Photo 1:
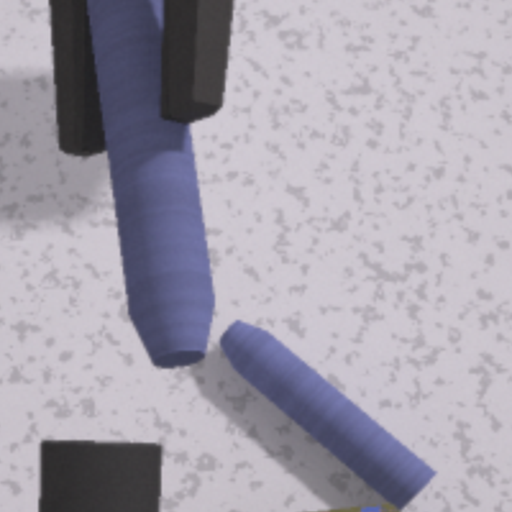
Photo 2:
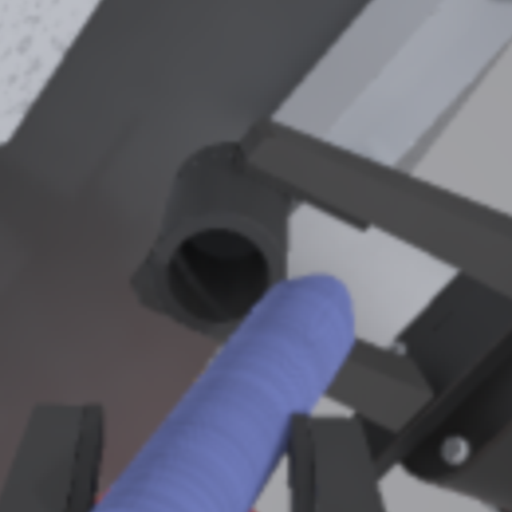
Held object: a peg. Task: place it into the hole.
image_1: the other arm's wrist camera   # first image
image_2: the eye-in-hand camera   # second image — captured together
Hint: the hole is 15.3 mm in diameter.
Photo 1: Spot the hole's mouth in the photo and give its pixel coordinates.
(101, 442)
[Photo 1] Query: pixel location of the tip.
(179, 359)
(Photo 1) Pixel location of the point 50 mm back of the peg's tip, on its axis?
(136, 55)
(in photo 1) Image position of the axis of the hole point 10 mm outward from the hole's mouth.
(103, 380)
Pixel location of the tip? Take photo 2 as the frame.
(323, 300)
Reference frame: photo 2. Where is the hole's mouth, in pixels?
(218, 276)
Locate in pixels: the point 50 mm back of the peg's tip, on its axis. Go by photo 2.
(191, 487)
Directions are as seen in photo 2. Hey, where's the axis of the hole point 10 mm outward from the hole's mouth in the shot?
(213, 306)
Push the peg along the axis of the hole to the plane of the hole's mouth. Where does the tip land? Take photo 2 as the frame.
(322, 261)
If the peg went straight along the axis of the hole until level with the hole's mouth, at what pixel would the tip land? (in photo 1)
(175, 445)
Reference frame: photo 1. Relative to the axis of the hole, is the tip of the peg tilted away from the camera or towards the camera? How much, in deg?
Towards, 13 degrees
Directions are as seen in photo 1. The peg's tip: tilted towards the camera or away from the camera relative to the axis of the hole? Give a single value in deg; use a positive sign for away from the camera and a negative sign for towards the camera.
-13
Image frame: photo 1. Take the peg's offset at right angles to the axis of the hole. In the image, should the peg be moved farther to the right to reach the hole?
No
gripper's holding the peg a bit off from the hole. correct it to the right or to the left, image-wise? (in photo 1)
to the left
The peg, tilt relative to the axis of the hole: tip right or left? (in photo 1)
Right
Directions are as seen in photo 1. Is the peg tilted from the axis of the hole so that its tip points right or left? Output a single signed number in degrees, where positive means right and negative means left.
9
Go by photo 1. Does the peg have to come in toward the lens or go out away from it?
out
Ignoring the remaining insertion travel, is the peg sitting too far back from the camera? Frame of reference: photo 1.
No.
